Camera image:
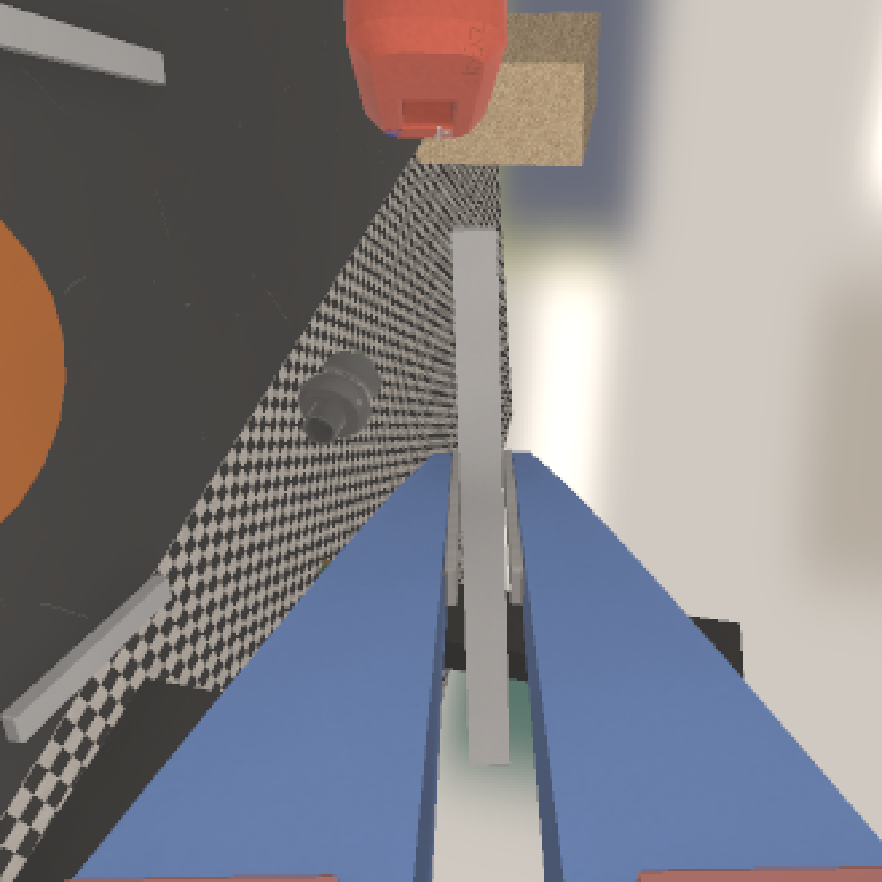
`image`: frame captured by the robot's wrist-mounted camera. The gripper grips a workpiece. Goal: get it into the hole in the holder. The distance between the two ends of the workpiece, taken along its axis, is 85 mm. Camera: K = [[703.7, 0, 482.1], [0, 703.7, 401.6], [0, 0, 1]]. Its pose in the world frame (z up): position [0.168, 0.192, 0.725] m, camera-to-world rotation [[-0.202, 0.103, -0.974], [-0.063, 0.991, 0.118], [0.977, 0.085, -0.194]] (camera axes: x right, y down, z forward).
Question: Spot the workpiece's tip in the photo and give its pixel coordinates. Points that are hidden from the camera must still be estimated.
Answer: (475, 229)

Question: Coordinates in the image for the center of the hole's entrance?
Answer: (428, 115)

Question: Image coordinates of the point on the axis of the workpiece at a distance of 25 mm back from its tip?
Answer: (480, 394)

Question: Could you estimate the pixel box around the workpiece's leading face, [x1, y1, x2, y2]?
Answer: [456, 226, 492, 233]

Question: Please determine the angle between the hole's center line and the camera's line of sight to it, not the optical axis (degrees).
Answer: 74

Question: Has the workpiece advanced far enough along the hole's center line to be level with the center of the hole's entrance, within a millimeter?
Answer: no

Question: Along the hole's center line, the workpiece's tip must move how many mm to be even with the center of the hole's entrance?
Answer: 13.6 mm

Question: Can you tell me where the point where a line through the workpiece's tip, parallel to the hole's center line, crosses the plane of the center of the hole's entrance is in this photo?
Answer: (473, 136)

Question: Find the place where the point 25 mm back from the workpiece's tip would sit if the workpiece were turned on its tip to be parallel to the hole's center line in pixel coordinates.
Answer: (478, 395)

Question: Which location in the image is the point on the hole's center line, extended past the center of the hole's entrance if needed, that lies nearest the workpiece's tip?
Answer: (430, 219)

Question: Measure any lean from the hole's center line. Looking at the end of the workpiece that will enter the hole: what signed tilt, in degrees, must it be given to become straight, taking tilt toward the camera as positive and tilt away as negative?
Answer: -2°

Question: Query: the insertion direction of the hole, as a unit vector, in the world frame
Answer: [0.01, -1.00, -0.08]

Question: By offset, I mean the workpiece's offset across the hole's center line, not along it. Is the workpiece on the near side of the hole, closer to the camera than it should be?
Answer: No

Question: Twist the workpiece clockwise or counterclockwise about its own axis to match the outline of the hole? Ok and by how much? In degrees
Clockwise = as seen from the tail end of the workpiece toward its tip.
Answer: 6° clockwise

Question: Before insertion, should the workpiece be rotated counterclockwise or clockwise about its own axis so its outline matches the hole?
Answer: clockwise

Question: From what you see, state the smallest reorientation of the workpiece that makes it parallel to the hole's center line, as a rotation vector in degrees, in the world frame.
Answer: [0, 0, -2]

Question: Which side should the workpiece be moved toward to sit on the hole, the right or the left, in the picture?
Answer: left

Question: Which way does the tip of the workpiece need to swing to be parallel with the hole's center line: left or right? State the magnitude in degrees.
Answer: 1° right

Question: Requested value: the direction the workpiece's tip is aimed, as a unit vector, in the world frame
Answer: [0.05, -1.00, -0.08]

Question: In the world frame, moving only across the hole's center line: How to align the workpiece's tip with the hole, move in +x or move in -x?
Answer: +x

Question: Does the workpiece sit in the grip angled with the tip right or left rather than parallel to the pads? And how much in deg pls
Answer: 1° left
